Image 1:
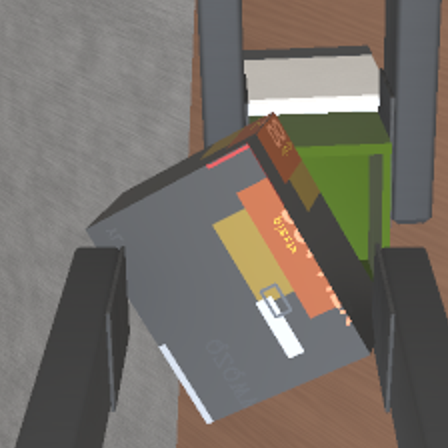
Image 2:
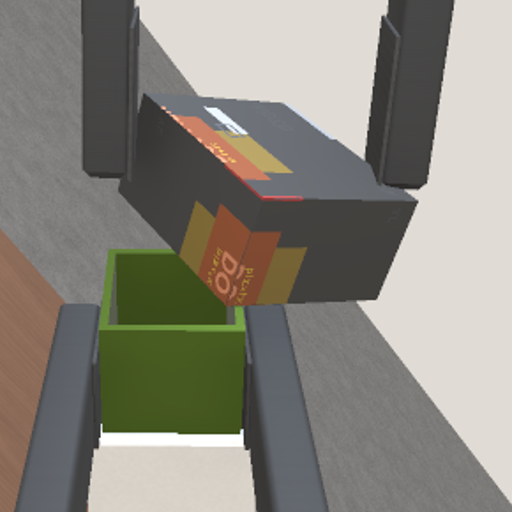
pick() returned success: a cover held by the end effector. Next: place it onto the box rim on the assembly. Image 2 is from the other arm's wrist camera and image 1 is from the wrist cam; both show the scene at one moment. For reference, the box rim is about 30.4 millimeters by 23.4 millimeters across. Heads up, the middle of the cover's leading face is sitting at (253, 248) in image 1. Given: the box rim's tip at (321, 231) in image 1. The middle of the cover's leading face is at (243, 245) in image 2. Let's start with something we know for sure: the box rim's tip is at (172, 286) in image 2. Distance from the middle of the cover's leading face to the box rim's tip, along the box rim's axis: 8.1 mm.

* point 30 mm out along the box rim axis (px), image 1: (338, 304)
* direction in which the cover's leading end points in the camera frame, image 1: [0.26, -0.39, 0.88]
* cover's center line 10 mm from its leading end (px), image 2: (261, 191)
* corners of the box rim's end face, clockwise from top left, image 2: (108, 249), (236, 249), (245, 330), (98, 330)
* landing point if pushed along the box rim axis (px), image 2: (241, 288)
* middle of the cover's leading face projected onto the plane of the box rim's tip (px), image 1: (252, 230)
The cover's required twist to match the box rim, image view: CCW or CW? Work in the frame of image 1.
CW
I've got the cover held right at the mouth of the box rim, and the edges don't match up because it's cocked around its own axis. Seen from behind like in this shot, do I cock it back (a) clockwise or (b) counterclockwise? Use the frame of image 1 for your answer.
a
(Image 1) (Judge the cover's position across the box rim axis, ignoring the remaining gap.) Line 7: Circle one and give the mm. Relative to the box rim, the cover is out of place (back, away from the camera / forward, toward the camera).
Forward, toward the camera, 2.2 mm
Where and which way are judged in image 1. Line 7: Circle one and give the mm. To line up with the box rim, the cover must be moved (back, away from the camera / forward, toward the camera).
Back, away from the camera, 2.2 mm
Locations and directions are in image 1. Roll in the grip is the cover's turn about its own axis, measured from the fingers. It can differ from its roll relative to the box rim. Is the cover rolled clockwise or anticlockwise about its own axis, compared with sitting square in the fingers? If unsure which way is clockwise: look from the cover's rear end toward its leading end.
anticlockwise
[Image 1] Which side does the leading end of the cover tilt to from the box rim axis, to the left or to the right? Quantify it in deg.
14.9° right
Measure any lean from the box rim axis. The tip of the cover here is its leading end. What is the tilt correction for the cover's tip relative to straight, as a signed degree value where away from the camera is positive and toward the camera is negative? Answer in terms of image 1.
-2.8°
